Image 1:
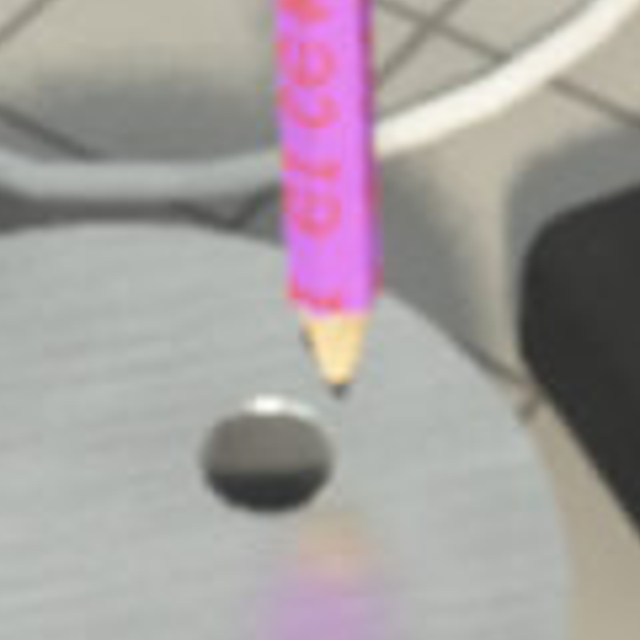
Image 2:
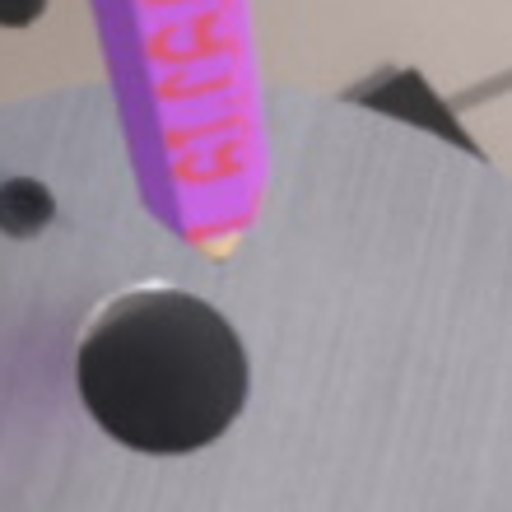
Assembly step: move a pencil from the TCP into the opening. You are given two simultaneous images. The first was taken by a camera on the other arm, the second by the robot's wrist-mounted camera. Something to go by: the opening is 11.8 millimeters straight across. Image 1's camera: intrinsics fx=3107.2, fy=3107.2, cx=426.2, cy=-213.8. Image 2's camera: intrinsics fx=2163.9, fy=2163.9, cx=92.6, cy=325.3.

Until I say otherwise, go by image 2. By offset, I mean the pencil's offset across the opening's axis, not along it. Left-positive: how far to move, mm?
2.4 mm
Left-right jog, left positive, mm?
2.4 mm
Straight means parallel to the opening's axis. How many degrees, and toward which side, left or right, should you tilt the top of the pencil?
16 degrees, right
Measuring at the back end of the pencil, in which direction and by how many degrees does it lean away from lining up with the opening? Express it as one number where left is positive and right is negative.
+16°
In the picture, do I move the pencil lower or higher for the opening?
Move it lower in the picture.
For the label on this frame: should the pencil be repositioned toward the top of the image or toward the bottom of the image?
Bottom
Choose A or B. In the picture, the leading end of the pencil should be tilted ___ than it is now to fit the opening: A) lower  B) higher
B
